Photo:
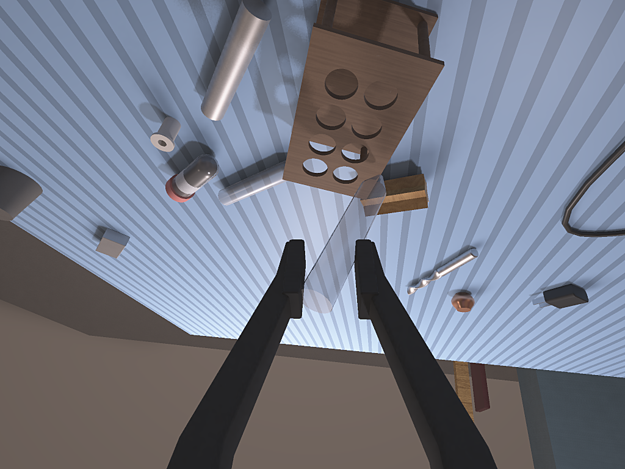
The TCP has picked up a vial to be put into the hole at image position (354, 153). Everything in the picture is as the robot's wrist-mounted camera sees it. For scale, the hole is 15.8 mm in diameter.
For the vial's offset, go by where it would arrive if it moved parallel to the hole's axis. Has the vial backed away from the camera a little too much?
Yes
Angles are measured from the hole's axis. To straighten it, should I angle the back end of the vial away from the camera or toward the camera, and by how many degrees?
Away from the camera, 13 degrees
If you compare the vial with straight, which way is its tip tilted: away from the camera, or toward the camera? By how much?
Away from the camera, 13 degrees
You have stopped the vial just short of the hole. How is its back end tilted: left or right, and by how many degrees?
Left, 16°
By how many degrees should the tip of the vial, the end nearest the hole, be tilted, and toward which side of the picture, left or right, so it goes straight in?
16° to the left
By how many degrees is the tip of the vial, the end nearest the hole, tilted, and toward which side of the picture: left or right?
16° to the right
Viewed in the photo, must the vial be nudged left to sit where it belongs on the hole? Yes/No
Yes
